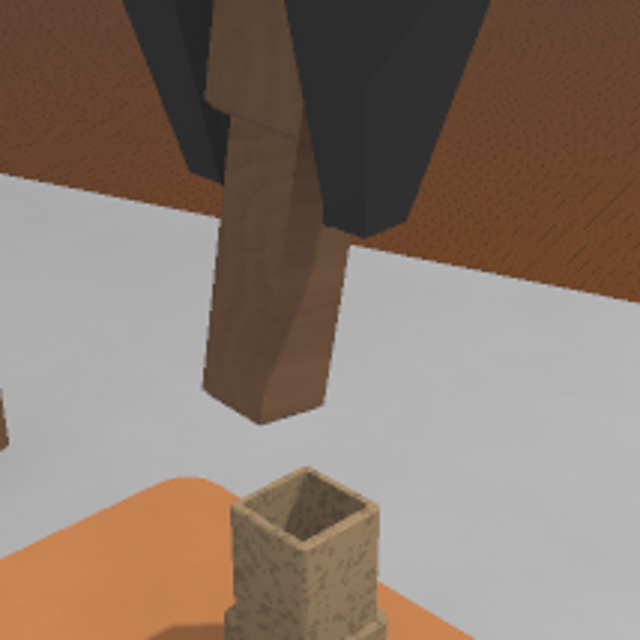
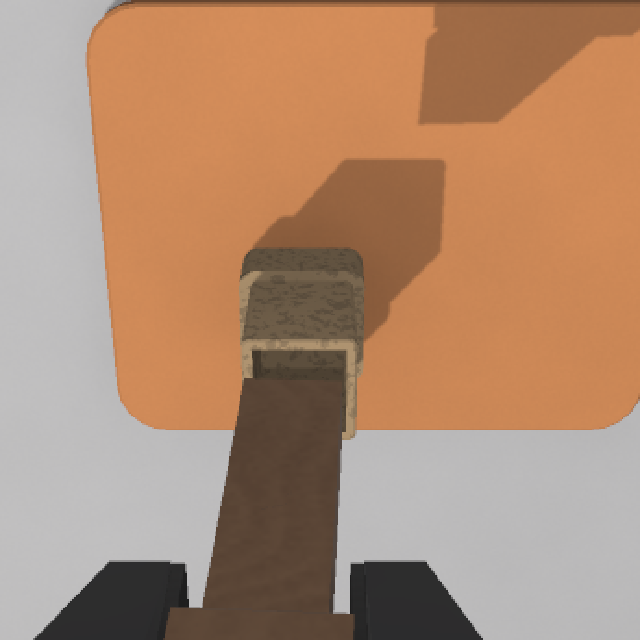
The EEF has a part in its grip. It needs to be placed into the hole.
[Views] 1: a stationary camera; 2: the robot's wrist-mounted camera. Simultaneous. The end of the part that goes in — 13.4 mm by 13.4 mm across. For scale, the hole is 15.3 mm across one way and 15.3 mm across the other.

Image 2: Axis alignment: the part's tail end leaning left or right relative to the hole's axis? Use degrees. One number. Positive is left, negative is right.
2.5

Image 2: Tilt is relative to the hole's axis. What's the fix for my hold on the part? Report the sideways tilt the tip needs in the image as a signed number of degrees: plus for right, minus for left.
-2.5°
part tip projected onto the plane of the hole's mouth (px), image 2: (297, 340)
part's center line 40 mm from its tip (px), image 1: (297, 141)
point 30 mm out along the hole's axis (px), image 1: (304, 343)
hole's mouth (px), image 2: (299, 391)
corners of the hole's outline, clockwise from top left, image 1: (240, 504), (306, 470), (369, 505), (303, 542)
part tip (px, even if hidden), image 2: (294, 414)
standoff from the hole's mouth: 23.4 mm
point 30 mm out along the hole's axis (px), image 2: (295, 496)
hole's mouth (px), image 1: (304, 504)
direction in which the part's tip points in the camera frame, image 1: [-0.11, 0.84, 0.54]
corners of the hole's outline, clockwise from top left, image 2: (251, 349), (347, 349), (346, 432), (254, 432)

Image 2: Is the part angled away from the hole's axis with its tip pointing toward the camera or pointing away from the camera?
toward

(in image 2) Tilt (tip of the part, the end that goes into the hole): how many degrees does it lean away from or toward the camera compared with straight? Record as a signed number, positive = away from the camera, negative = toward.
-8.5°

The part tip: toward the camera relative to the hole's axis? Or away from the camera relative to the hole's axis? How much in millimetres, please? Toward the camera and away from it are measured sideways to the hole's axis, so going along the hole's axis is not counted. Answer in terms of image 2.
toward, 9.2 mm
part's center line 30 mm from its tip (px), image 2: (276, 573)
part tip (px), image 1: (262, 402)
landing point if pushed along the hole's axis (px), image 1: (265, 527)

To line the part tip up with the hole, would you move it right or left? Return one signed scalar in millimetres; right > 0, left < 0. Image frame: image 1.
6.7
